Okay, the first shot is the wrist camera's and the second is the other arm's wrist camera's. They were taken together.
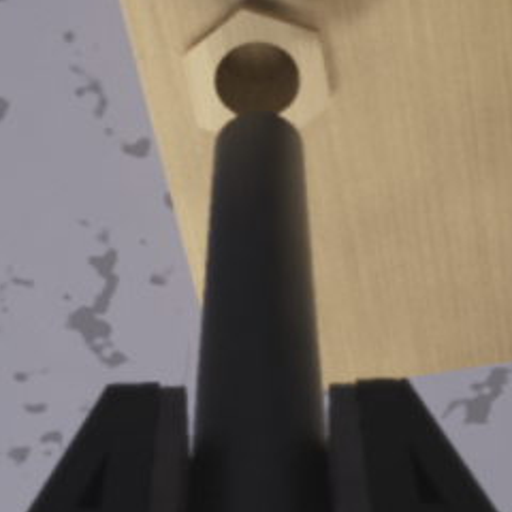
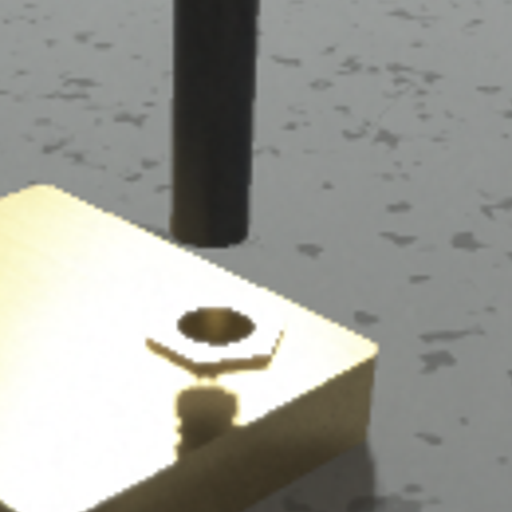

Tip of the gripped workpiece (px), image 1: (258, 150)
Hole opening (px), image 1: (257, 81)
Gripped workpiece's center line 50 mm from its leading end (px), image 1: (259, 466)
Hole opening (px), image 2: (216, 325)
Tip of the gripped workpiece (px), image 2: (209, 231)
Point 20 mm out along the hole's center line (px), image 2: (220, 205)
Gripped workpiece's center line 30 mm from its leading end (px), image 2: (215, 32)
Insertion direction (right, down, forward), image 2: [-0.04, 0.82, 0.57]
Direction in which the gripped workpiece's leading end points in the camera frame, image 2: [-0.04, 0.83, 0.55]
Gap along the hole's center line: 14.7 mm
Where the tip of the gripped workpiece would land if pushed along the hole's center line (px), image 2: (206, 318)
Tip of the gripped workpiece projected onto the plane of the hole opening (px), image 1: (257, 97)

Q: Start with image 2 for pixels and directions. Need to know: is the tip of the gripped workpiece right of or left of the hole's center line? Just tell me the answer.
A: Left

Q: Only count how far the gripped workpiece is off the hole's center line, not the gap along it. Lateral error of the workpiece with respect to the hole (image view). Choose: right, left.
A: Left

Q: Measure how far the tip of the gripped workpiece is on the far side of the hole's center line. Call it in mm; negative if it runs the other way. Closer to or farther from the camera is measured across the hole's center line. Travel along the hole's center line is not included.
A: +2.0

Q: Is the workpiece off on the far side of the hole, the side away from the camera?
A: Yes

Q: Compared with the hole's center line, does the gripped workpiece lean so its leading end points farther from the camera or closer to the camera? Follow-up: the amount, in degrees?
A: Closer, 1°

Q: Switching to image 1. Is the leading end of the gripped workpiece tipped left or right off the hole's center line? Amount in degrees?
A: Right, 1°
